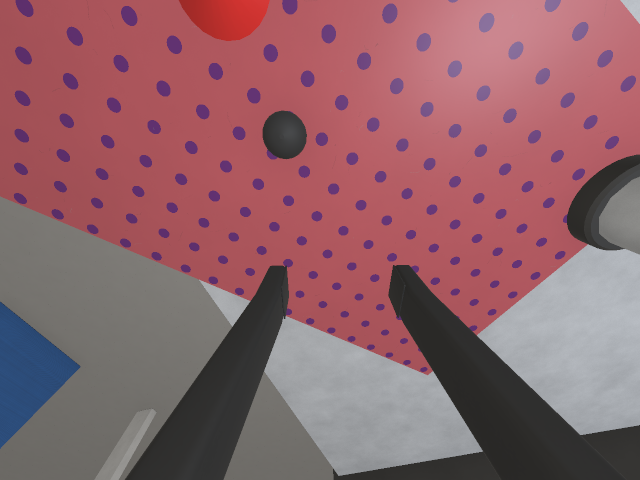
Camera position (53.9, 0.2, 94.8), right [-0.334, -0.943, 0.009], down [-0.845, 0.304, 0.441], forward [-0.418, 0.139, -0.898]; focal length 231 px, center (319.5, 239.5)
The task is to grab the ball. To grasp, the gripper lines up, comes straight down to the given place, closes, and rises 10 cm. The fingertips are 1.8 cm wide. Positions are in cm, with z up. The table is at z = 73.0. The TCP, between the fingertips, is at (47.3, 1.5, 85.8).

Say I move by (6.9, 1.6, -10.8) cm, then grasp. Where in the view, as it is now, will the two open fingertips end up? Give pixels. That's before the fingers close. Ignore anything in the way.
(250, 135) and (313, 135)

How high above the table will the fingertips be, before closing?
2.0 cm

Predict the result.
It's held firmly, and lifts cleanly.

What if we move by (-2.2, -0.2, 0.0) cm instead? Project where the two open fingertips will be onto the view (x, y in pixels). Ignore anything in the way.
(308, 312) and (403, 311)

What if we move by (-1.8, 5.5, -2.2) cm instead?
(223, 306) and (301, 305)

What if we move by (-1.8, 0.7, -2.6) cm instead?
(294, 281) and (374, 280)

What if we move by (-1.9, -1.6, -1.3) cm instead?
(331, 286) and (420, 285)
